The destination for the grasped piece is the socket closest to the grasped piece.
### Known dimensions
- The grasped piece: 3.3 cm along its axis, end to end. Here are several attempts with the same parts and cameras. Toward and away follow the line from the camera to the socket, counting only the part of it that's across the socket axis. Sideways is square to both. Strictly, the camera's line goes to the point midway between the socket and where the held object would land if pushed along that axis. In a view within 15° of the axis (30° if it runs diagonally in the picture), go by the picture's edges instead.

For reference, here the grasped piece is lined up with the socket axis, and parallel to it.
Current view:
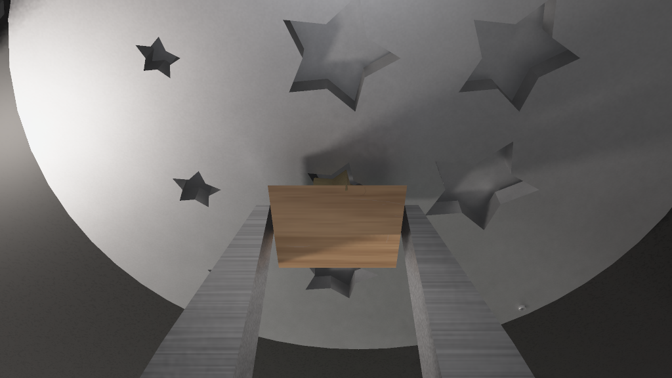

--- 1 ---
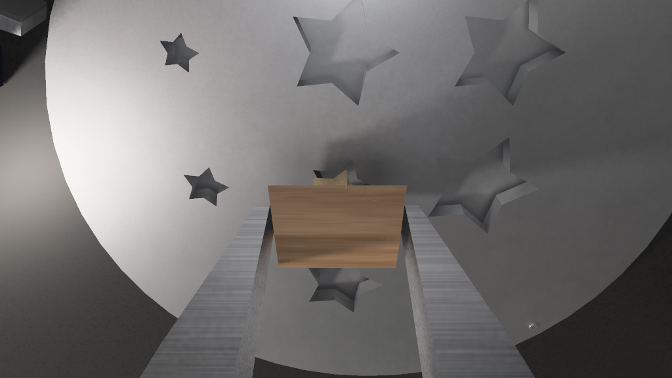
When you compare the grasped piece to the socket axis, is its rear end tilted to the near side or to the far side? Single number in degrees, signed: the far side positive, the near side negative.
9
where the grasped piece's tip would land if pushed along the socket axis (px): (337, 183)

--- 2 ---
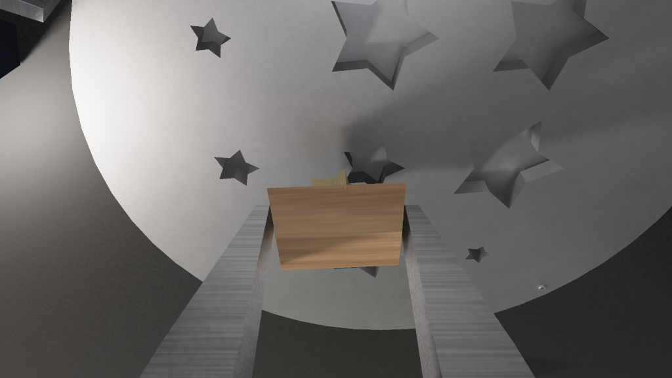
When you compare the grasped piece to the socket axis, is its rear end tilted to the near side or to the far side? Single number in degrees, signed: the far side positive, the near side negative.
0
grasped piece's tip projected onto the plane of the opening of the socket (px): (336, 172)

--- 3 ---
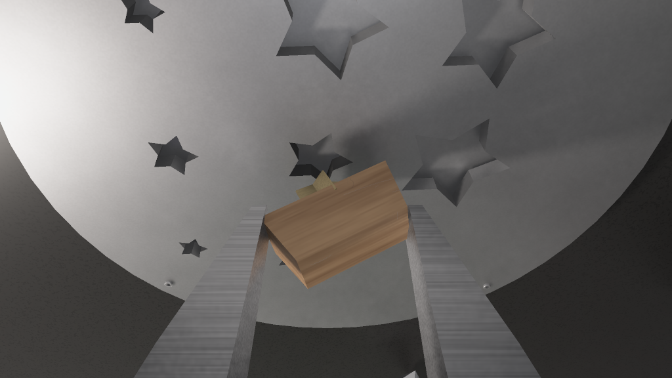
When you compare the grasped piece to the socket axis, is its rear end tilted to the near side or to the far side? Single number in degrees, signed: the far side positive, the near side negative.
-1
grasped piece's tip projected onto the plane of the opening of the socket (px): (319, 177)

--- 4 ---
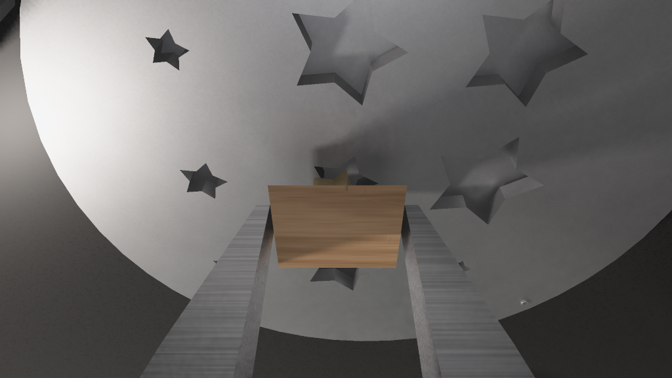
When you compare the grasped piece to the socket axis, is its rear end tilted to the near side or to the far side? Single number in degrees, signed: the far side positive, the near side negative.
-1
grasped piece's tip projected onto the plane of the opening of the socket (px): (337, 185)

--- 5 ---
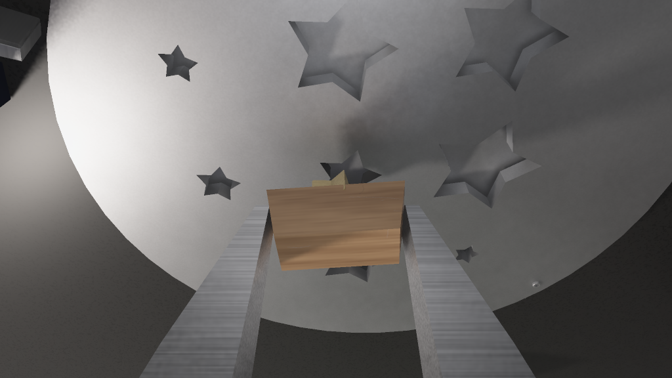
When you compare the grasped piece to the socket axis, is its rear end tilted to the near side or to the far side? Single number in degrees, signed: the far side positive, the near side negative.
-2
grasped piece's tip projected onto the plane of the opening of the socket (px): (336, 173)

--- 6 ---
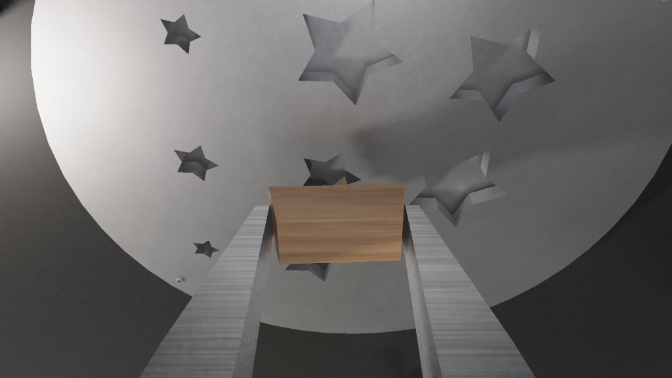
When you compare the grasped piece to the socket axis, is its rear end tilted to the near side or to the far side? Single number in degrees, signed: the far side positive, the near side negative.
-16
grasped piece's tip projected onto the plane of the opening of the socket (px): (336, 177)

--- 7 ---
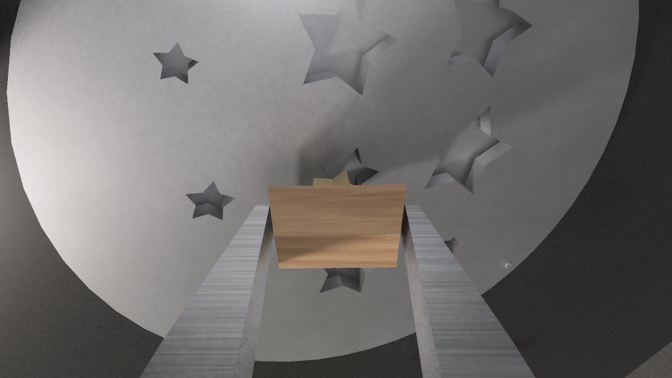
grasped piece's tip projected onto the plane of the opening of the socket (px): (331, 178)
